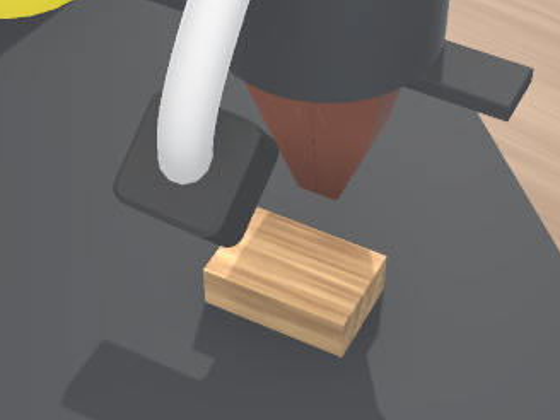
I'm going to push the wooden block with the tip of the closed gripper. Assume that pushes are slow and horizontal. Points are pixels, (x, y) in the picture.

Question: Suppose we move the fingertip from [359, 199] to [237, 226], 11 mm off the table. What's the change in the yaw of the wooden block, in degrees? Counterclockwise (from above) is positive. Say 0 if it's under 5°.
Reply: 20

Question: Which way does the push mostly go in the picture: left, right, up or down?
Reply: left
